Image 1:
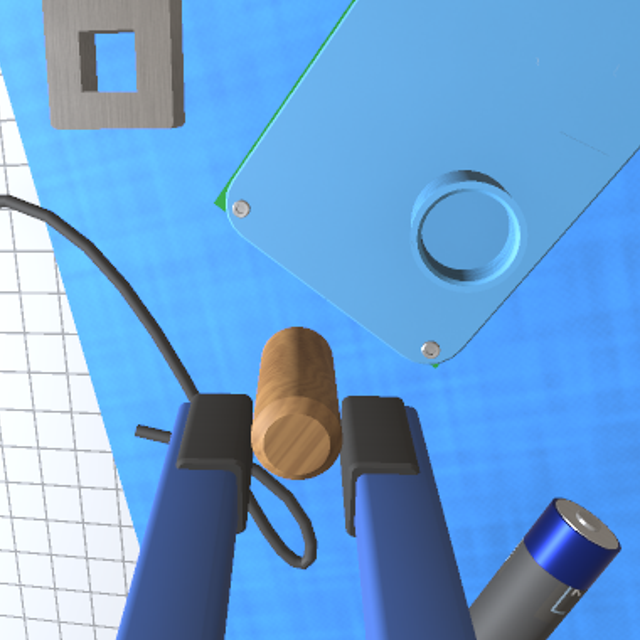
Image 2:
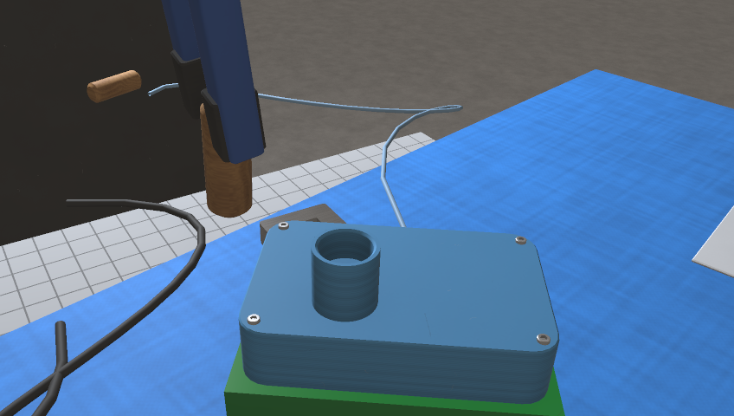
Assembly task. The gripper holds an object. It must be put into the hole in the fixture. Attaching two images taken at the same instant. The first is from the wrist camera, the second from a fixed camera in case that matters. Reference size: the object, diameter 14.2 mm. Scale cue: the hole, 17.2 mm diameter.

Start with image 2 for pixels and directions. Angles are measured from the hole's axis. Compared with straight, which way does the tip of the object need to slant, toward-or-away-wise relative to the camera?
Toward the camera
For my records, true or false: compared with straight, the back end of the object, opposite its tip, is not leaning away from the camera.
True
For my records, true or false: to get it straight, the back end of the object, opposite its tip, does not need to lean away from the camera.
False
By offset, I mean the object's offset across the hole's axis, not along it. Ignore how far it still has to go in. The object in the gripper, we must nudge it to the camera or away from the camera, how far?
To the camera, 19 mm.
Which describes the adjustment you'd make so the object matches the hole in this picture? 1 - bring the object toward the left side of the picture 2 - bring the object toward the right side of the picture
2
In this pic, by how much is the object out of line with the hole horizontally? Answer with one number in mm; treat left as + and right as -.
+35 mm
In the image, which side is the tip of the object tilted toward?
Left
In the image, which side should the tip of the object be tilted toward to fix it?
Right
